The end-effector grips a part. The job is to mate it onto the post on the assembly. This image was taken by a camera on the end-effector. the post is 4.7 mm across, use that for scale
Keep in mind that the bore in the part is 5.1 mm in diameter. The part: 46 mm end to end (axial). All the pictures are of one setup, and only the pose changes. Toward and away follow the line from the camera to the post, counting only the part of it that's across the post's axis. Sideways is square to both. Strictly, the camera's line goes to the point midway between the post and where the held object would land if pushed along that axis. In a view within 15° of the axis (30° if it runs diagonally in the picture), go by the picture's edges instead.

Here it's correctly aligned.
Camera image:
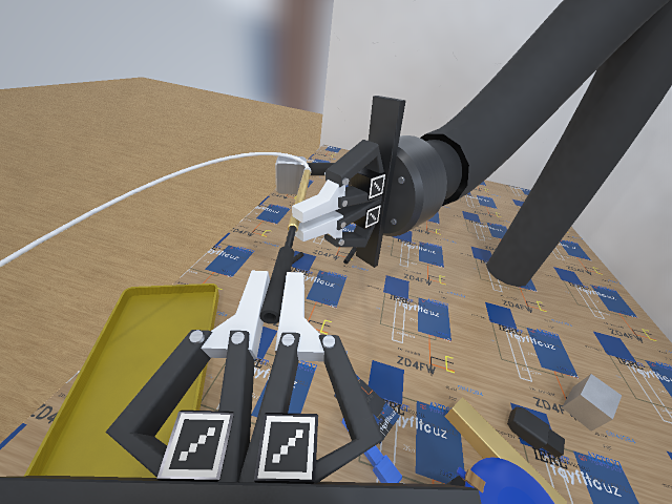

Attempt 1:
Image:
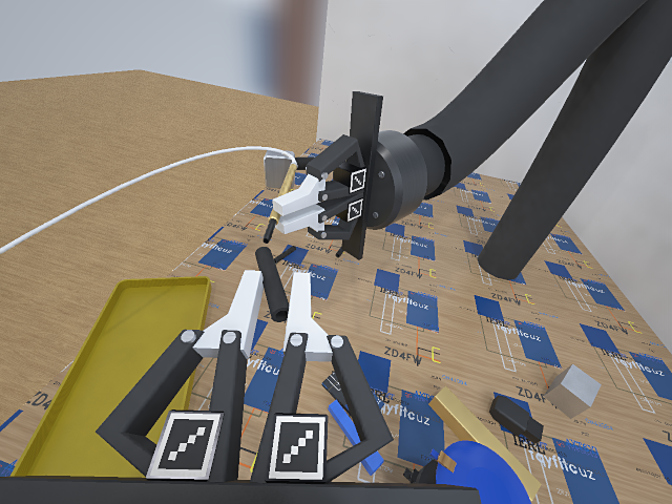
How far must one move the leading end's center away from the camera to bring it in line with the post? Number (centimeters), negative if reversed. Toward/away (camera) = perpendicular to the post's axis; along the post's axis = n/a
0.12
